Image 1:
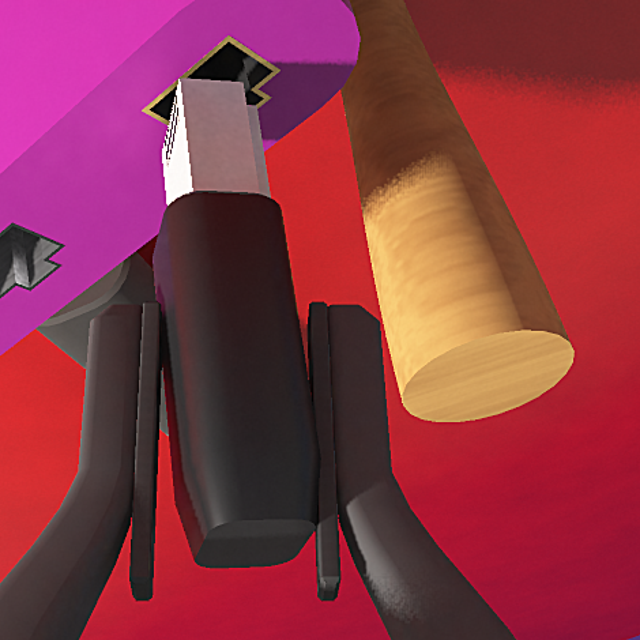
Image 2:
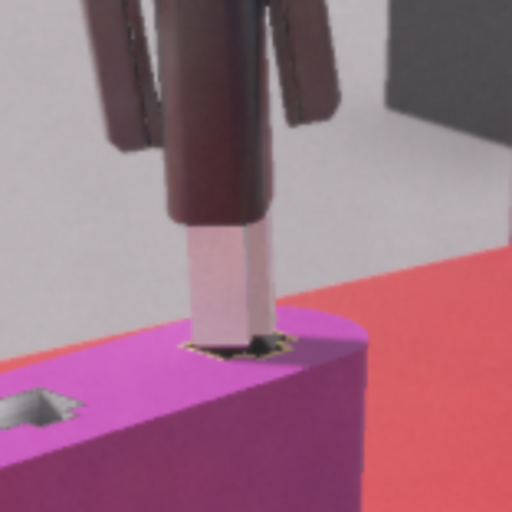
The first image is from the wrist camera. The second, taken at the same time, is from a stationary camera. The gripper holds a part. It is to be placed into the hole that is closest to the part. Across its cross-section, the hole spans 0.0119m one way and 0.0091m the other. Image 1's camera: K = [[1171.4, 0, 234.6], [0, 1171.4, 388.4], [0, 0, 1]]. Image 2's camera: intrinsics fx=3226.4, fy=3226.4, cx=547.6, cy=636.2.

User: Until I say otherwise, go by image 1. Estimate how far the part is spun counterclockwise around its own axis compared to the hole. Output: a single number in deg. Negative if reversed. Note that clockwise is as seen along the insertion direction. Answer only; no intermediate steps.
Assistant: +35

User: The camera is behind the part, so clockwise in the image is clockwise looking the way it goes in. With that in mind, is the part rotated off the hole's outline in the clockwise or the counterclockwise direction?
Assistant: It's rotated off in the counterclockwise direction.

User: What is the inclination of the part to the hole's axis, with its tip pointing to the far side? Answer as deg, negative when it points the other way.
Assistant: -1

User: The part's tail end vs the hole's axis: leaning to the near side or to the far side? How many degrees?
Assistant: Far side, 1°

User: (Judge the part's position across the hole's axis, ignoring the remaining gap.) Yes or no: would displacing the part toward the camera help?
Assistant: Yes

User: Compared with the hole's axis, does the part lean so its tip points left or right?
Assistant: Right

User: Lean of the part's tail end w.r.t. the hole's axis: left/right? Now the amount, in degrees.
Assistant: Left, 4°
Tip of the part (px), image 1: [201, 116]
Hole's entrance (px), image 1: [210, 90]
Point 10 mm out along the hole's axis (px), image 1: [227, 162]
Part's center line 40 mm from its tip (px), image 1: [243, 458]
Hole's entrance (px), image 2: [239, 342]
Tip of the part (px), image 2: [228, 329]
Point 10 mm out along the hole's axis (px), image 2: [241, 261]
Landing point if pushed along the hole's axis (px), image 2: [227, 346]
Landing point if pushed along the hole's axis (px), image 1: [197, 102]

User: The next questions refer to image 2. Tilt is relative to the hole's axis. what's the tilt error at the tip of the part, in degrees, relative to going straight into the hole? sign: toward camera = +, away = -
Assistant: -2°

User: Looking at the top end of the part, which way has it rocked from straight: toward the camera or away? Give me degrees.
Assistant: Toward the camera, 2°

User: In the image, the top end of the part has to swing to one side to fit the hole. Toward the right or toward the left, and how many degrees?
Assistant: Toward the right, 4°
